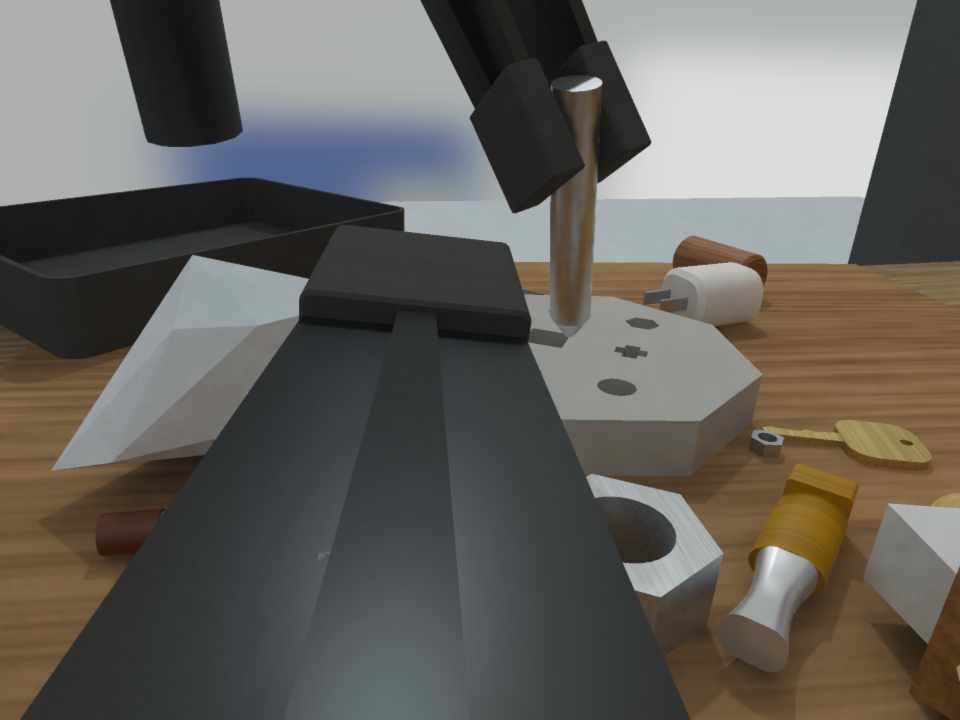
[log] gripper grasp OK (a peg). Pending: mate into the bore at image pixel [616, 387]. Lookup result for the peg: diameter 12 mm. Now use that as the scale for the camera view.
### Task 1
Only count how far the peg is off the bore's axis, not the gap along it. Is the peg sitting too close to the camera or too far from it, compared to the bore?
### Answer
Too close

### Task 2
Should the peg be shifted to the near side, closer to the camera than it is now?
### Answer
No

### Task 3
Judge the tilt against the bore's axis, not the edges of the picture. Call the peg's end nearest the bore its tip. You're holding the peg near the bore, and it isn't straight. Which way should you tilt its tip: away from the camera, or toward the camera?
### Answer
toward

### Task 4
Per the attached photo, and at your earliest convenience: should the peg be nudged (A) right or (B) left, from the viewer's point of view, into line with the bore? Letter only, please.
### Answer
A

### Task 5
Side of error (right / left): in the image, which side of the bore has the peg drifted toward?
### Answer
Left

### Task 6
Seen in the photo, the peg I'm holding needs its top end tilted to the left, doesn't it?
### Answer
No

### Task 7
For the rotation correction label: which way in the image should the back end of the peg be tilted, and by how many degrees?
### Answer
Right, 2.6°
